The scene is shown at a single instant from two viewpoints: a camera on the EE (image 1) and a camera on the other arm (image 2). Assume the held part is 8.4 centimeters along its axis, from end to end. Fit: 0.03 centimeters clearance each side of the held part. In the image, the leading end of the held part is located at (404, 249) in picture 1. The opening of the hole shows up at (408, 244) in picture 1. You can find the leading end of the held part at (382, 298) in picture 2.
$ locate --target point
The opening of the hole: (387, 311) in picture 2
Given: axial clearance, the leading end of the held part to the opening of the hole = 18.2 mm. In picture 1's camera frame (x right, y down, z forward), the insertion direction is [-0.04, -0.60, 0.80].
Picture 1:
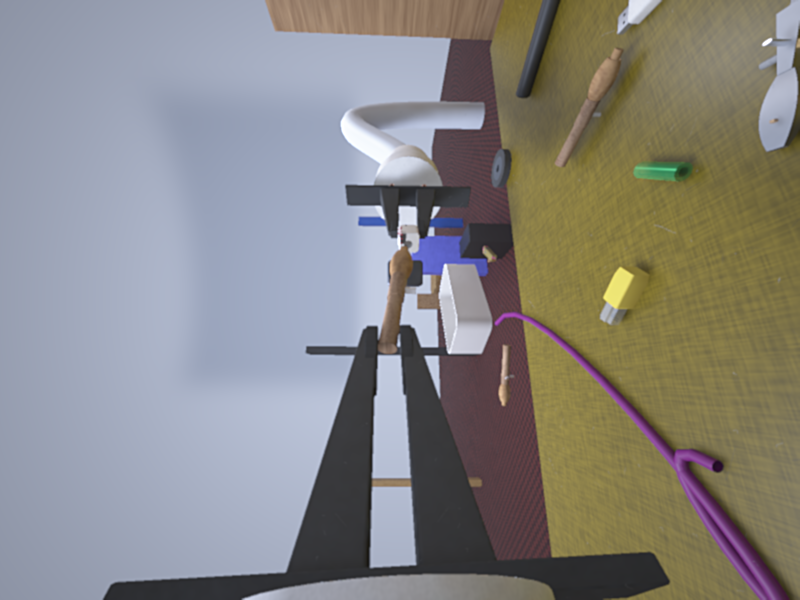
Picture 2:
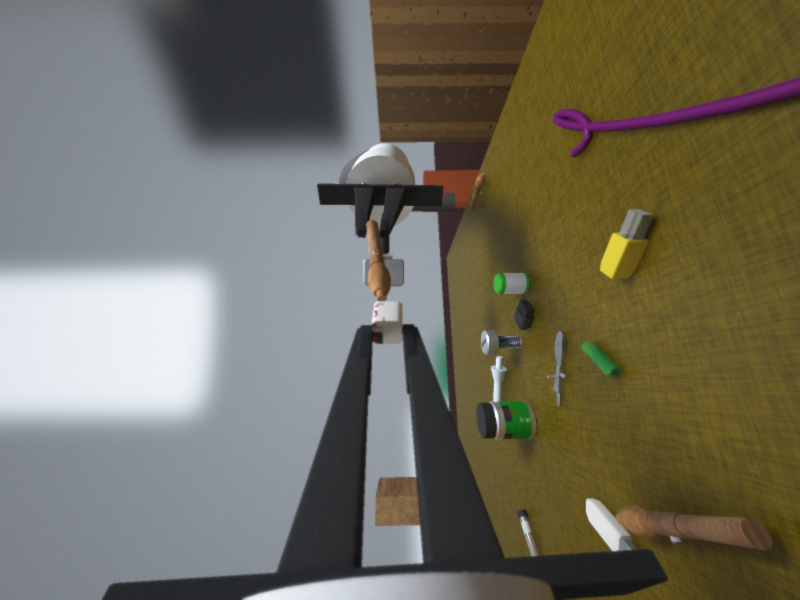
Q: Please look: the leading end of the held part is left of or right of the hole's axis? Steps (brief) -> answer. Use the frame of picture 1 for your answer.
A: Tip at (404, 249), hole at (408, 244)
Gap along the axis ≈ 18.2 mm
Pushed straight in, it lands at (402, 238)
Its miss has a component of 4.4 px left
Scale that way ≈ 1.31 px/mm
Offset = 4.4 / 1.31 = 3.4 mm
So: Left

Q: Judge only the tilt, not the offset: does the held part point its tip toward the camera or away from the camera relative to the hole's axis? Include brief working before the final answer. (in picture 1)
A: Tip at (404, 249)
50 mm back along its center line: (395, 299)
If it were straight, that would be at (409, 289)
The difference has a component of 8.9 px away from the camera
At about 1.4 px/mm, that's 8.9 / 1.4 = 6.4 mm
Its rear end leans asin(6.4 / 50) = 7° that way, so its tip points toward the camera
So: Toward

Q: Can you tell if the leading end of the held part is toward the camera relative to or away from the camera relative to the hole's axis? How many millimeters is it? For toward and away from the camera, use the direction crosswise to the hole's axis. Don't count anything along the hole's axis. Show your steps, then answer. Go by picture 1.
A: Tip at (404, 249), hole at (408, 244)
Gap along the axis ≈ 18.2 mm
Pushed straight in, it lands at (402, 238)
Its miss has a component of 7.1 px toward the camera
Scale that way ≈ 1.2 px/mm
Offset = 7.1 / 1.2 = 5.9 mm
So: Toward, 5.9 mm
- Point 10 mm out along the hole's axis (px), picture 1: (409, 250)
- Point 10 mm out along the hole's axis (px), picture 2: (388, 300)
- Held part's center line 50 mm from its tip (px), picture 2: (375, 250)
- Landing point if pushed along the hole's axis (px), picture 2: (380, 318)

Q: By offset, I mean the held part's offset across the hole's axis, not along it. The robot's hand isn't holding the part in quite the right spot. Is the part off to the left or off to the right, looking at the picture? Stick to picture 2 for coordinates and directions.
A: It's off to the left.
